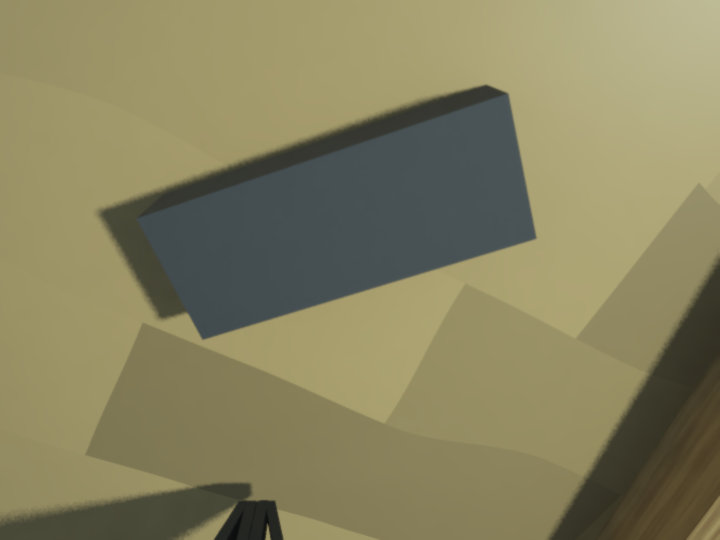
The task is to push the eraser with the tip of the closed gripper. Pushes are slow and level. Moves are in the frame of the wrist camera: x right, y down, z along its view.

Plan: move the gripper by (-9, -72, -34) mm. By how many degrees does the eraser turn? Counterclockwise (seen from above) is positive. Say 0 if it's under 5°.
-44

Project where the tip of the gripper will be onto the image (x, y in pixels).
(157, 149)
